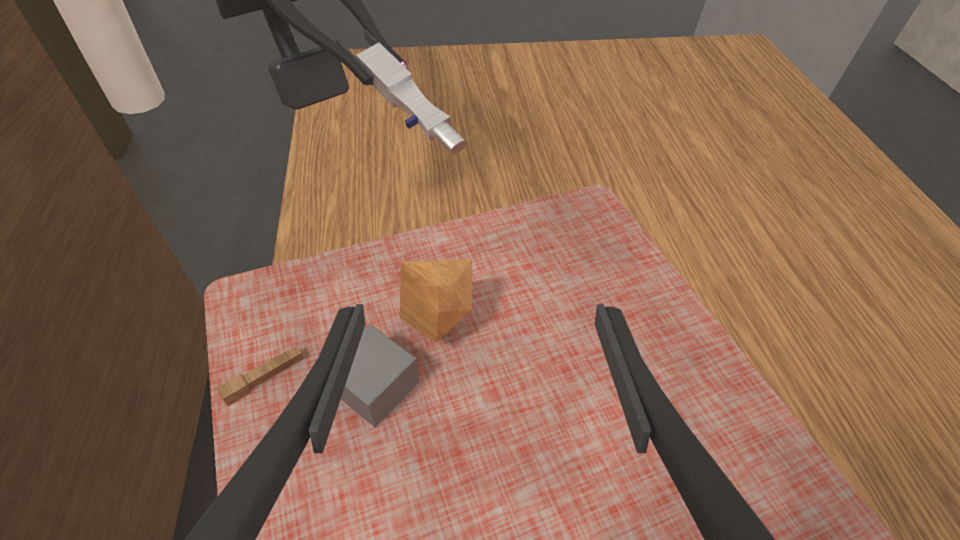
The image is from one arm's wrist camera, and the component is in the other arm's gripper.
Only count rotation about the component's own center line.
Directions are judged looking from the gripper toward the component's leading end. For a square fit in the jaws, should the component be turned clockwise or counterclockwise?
counterclockwise
